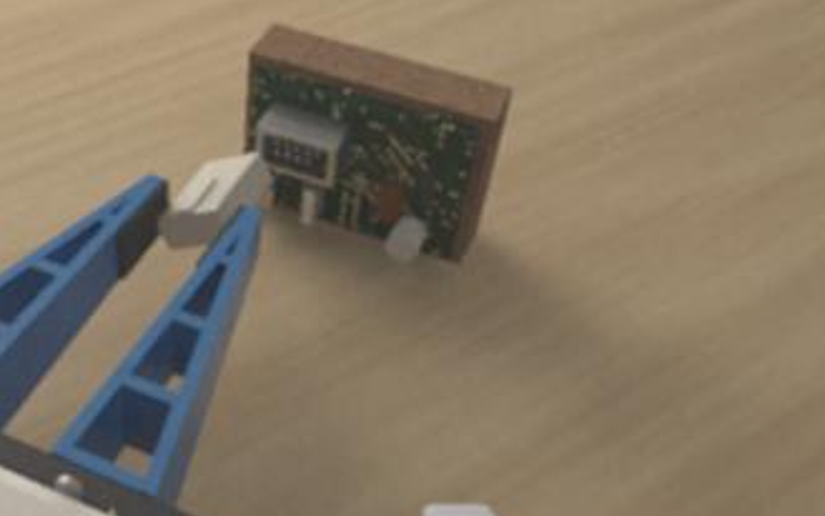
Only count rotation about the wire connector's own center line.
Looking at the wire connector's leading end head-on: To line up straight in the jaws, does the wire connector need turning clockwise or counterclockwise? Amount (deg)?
counterclockwise, 30°
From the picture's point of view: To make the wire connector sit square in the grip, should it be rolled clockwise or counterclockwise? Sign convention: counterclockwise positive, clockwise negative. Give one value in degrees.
-30
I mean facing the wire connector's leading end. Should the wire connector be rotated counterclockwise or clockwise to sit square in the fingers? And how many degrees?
counterclockwise, 30°
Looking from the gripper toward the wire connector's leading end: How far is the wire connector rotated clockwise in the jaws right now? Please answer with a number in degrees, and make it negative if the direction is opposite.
-30
